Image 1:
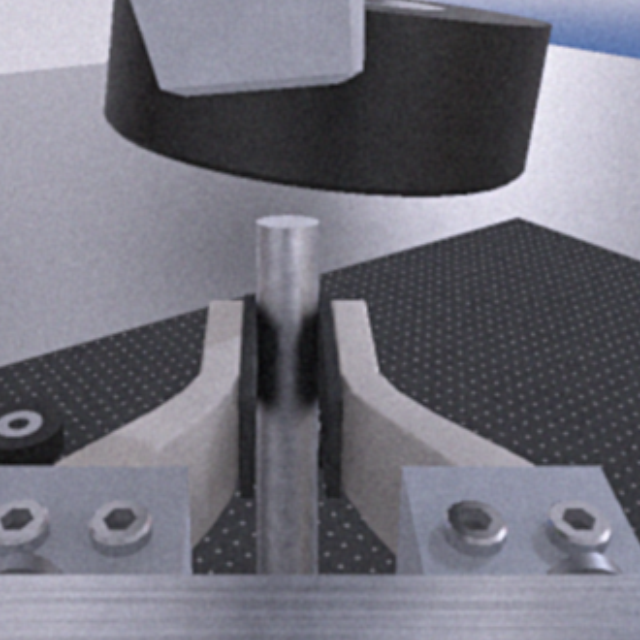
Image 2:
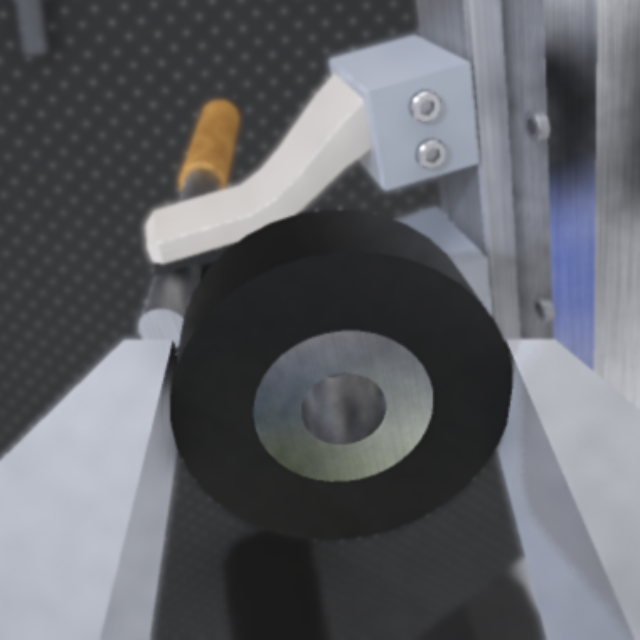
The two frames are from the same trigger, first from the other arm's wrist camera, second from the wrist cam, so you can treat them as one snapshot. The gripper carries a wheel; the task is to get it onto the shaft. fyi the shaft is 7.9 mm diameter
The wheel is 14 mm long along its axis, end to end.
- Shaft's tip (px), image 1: (287, 221)
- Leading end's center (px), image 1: (312, 140)
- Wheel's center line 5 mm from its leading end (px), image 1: (319, 88)
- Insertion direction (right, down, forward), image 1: [0.00, 0.99, 0.12]
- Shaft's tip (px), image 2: (163, 329)
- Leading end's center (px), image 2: (329, 346)
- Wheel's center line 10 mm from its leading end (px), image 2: (339, 390)
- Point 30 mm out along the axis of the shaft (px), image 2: (120, 488)
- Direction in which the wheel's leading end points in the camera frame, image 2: [-0.07, -0.37, 0.92]
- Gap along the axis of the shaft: 13.1 mm
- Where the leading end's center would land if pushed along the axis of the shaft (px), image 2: (325, 290)
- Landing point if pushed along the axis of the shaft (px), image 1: (311, 273)

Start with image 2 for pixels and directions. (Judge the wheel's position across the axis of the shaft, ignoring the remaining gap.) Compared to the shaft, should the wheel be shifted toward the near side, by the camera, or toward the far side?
Toward the far side, 10.5 mm.

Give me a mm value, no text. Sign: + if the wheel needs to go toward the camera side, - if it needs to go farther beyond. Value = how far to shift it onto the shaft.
-10.5

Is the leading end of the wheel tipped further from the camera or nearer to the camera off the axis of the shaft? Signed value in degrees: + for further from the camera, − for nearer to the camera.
8.5

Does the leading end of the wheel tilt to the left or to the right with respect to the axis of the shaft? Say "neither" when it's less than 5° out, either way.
neither

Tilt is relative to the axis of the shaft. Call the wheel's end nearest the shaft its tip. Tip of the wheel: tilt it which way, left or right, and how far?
2.9° to the right

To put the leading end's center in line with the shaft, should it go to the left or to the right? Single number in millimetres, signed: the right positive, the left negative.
-24.0

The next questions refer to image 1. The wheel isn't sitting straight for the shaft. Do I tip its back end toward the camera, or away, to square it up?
Away

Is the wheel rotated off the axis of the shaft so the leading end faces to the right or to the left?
Left

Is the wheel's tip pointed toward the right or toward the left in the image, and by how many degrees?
Toward the left, 7.2°
